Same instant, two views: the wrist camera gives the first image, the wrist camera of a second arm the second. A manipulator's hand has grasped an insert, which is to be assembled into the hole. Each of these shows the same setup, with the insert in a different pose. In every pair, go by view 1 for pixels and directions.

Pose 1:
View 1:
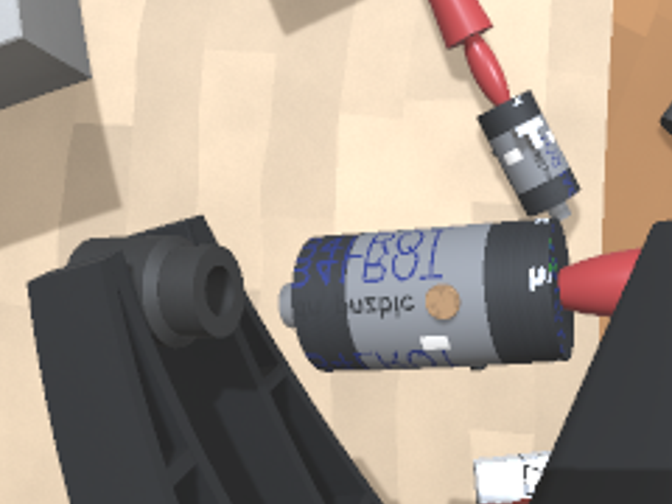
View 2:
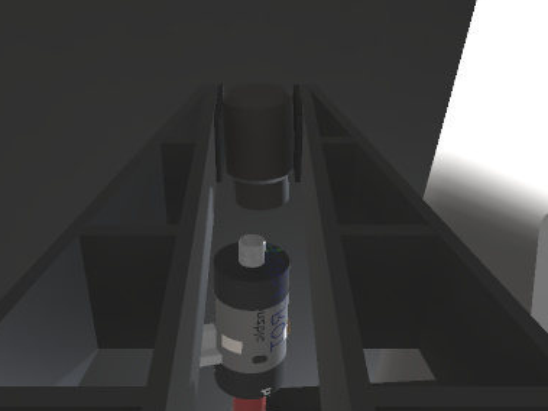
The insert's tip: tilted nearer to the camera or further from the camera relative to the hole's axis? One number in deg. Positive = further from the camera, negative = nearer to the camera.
-3.1
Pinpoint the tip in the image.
(288, 305)

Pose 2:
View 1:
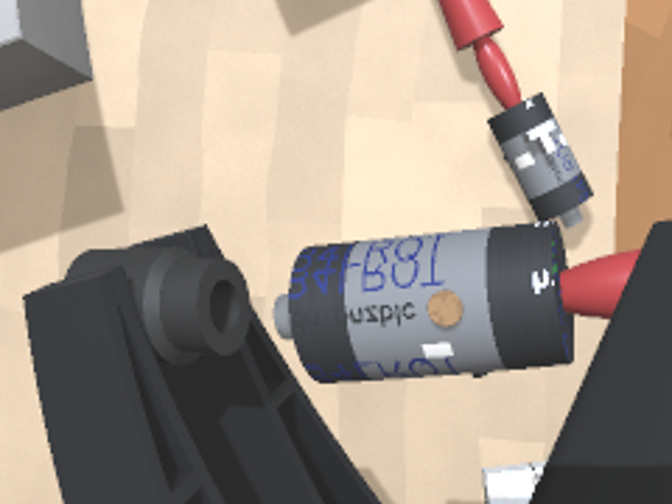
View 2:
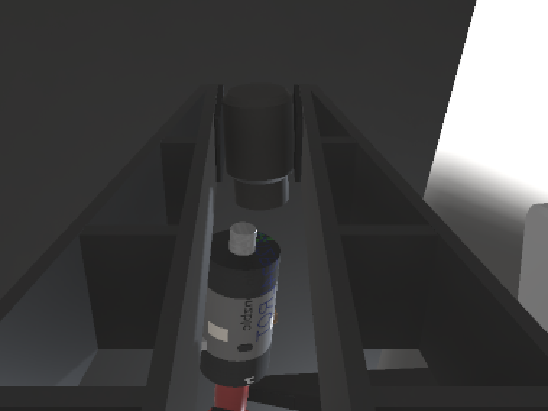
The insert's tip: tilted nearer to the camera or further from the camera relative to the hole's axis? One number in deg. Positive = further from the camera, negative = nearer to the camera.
-5.8
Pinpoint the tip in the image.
(283, 317)

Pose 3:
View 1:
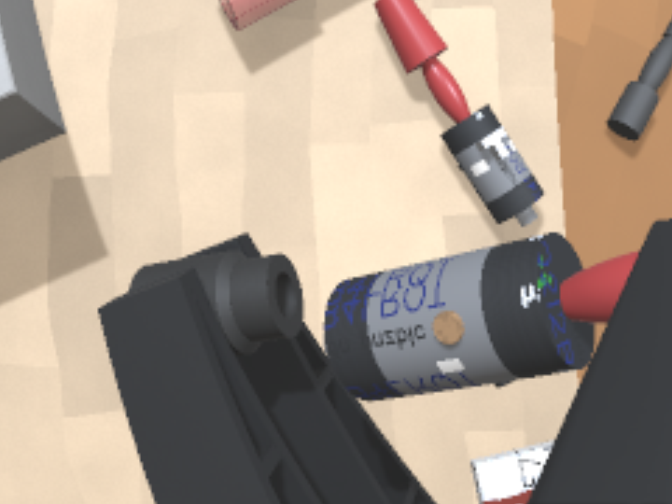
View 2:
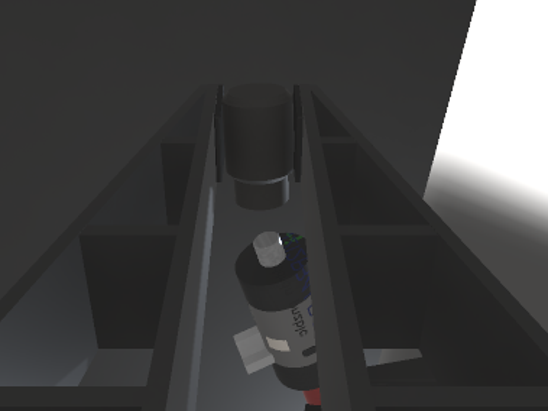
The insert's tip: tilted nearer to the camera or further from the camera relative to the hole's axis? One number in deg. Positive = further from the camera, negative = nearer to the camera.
15.6
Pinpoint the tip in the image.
(335, 344)
